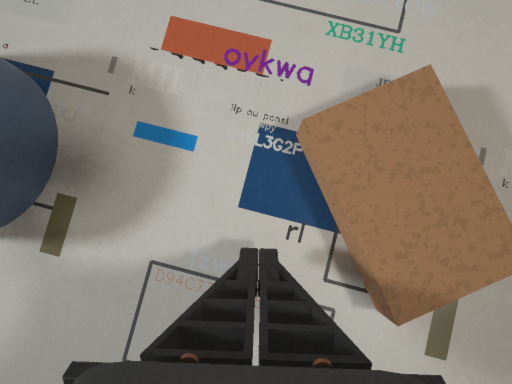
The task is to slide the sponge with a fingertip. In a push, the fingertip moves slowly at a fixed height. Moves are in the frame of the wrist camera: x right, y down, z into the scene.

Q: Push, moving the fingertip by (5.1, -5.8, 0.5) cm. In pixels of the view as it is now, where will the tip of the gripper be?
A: (364, 133)

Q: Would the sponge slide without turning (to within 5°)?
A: No

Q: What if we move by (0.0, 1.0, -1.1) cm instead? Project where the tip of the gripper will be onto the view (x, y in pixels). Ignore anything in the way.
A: (258, 281)
